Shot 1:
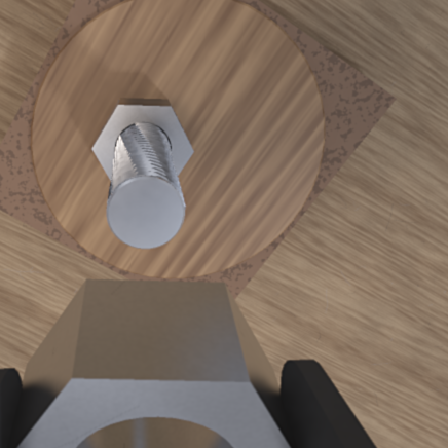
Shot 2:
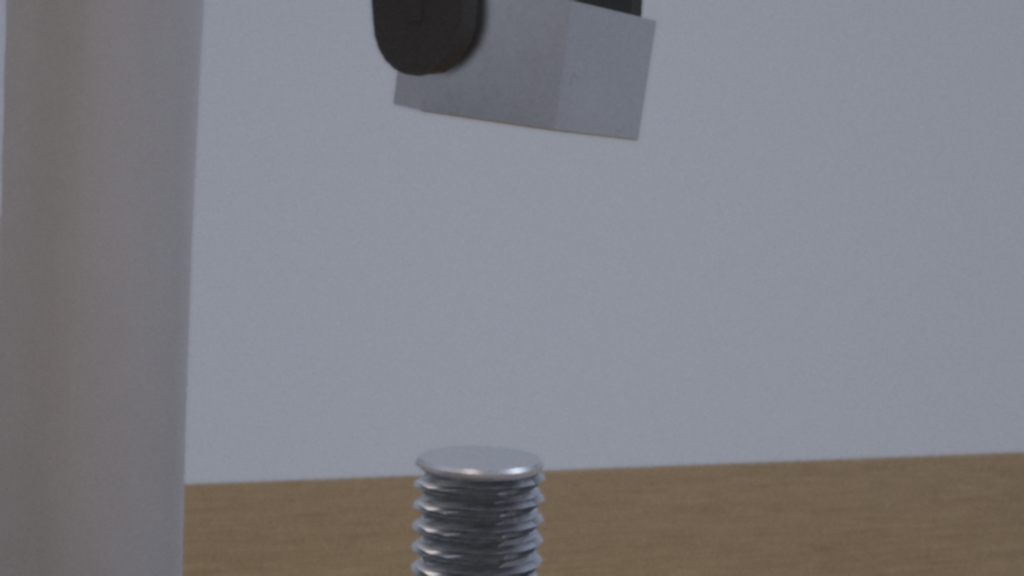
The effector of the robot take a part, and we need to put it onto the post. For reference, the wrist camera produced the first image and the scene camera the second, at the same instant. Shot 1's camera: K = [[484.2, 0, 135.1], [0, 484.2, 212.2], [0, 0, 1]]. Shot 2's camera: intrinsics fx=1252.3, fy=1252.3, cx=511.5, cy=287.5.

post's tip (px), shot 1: (145, 214)
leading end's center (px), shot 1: (150, 364)
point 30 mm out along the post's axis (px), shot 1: (147, 262)
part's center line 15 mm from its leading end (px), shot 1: (152, 439)
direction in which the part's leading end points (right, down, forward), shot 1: [0.00, -0.49, 0.87]
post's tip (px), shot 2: (480, 457)
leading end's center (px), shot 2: (513, 122)
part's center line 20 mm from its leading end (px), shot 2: (529, 6)
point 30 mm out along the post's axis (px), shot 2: (485, 291)
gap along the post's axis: 60 mm
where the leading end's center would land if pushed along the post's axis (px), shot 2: (501, 461)
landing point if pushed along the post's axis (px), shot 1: (145, 230)

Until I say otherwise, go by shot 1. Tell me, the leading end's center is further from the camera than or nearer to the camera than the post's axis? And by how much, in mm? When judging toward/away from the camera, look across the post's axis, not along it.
further, 5 mm

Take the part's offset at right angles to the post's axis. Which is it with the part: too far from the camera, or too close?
Too far from the camera, 5 mm.

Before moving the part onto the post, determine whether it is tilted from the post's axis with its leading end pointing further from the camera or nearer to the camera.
nearer

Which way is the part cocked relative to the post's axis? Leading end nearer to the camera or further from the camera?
nearer

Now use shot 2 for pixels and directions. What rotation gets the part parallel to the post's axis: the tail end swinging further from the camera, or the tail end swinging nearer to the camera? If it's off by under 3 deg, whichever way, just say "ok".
further

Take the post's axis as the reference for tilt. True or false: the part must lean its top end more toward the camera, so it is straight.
False

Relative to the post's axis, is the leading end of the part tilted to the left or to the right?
left
